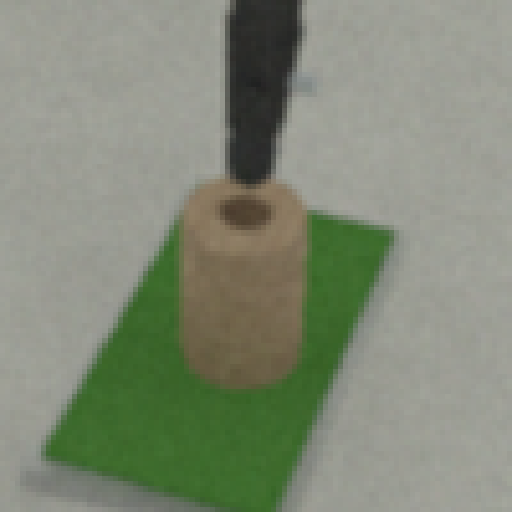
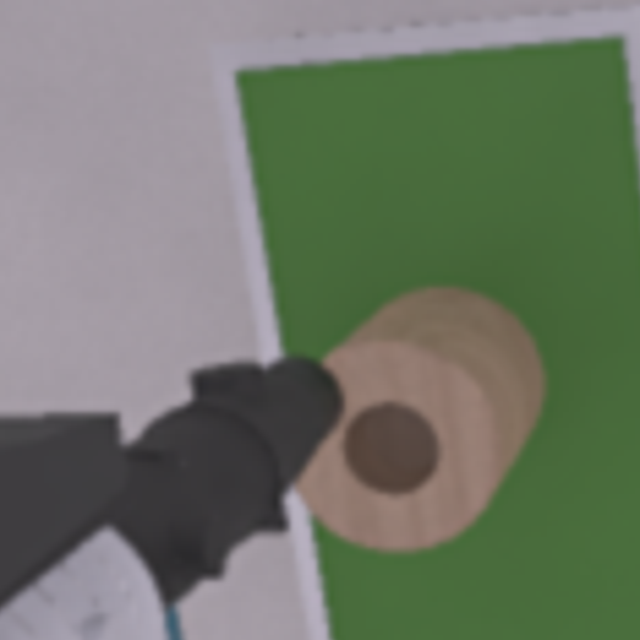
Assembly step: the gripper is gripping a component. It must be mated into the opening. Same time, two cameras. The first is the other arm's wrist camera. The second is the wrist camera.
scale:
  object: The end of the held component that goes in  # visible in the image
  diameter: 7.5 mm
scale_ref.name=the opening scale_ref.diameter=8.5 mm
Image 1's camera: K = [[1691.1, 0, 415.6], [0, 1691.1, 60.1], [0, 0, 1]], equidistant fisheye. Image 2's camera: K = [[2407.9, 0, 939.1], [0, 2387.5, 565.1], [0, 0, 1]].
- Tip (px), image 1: x=249, y=175
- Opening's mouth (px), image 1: x=245, y=211
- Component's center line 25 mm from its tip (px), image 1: x=264, y=30
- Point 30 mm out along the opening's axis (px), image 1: x=251, y=49
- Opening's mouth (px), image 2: x=391, y=449
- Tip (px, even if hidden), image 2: x=304, y=395
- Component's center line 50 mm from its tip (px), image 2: x=83, y=578
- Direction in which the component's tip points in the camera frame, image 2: [0.02, -0.30, 0.96]
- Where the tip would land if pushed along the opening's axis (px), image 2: x=341, y=361
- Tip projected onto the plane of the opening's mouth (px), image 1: x=247, y=250
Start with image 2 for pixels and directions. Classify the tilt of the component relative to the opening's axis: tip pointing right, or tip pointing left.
Right
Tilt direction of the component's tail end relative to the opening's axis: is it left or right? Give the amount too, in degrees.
Left, 2.6 deg
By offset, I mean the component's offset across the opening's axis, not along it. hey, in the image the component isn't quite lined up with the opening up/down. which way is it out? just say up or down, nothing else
up
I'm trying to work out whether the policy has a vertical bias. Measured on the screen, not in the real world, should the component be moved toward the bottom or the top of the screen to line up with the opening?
Bottom
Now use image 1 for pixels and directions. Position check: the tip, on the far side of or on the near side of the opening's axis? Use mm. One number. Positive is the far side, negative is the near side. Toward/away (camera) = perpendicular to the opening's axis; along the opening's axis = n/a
-8.8
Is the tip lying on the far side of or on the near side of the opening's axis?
Near side
